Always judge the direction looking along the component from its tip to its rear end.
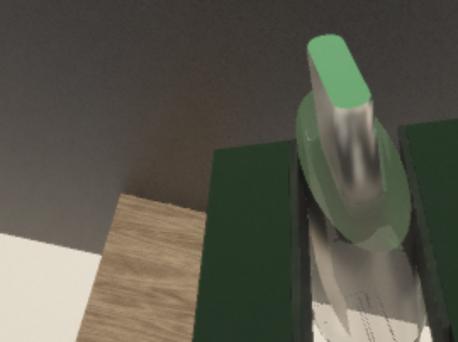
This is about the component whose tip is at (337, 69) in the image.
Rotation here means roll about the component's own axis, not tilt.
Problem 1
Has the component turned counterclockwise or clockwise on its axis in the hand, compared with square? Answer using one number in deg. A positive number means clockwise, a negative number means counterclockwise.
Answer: -11
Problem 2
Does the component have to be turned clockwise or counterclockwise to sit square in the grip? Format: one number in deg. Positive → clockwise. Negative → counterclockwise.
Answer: 11
